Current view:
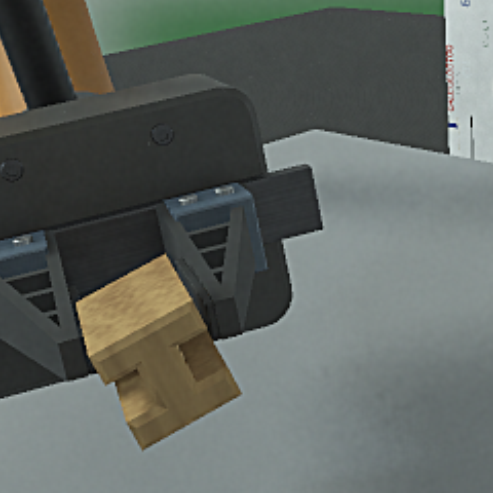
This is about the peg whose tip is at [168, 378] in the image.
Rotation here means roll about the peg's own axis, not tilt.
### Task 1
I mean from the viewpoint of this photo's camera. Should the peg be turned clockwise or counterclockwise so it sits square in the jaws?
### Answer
Clockwise

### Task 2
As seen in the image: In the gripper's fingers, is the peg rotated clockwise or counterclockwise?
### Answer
Counterclockwise

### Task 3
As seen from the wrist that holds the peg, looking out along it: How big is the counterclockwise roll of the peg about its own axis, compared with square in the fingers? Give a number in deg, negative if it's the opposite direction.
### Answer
-15
